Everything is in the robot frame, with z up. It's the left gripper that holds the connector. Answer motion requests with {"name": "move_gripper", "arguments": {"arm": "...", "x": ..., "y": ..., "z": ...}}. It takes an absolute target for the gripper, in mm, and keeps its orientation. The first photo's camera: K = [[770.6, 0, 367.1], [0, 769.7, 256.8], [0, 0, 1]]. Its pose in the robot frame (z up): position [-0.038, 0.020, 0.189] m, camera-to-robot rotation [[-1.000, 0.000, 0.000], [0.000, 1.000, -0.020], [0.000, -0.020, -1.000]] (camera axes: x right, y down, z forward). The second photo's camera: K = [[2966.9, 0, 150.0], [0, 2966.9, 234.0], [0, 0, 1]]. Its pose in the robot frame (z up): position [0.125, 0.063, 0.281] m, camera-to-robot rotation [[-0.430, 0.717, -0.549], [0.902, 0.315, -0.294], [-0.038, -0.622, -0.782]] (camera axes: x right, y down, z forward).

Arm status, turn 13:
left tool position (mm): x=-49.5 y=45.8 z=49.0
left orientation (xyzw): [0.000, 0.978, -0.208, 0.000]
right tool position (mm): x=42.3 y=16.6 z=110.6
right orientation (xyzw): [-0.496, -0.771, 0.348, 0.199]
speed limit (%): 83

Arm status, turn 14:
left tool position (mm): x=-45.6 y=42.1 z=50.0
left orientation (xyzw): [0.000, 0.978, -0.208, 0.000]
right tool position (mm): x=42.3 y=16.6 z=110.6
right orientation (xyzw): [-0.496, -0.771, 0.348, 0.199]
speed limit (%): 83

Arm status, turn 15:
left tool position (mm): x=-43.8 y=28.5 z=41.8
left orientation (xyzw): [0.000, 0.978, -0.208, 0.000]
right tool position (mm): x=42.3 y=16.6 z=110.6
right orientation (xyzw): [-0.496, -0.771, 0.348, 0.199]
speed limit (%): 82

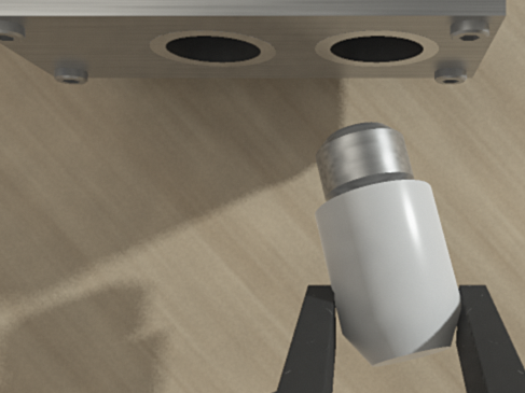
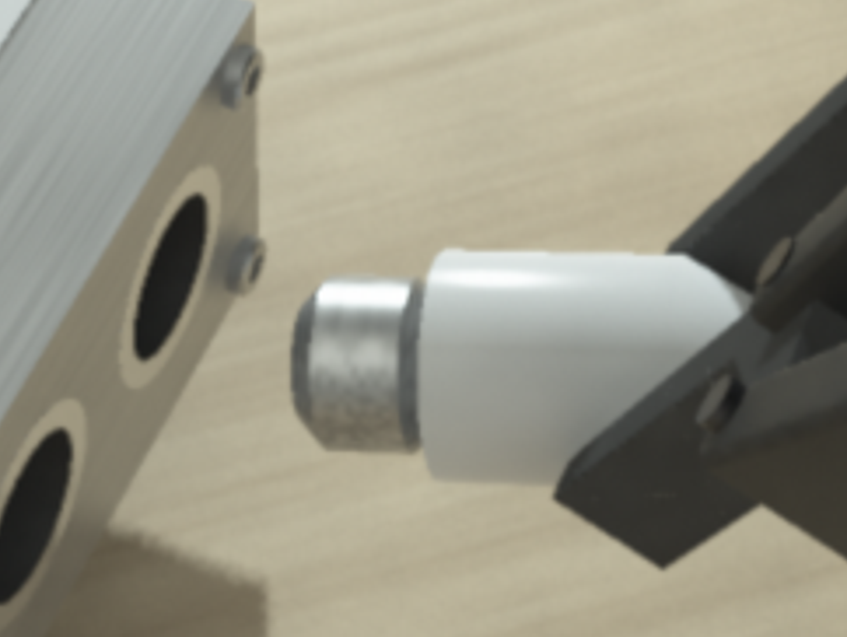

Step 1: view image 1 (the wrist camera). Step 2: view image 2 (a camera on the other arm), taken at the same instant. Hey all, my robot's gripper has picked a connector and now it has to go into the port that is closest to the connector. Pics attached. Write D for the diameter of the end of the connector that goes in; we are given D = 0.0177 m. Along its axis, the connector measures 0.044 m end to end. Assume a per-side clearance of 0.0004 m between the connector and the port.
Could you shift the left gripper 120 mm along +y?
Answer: {"name": "move_gripper", "arguments": {"arm": "left", "x": -43.8, "y": 148.5, "z": 41.8}}
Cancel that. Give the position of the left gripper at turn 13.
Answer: x=-49.5 y=45.8 z=49.0
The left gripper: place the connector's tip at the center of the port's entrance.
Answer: {"name": "move_gripper", "arguments": {"arm": "left", "x": -47.8, "y": 11.6, "z": 42.2}}
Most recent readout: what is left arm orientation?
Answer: [0.000, 0.978, -0.208, 0.000]
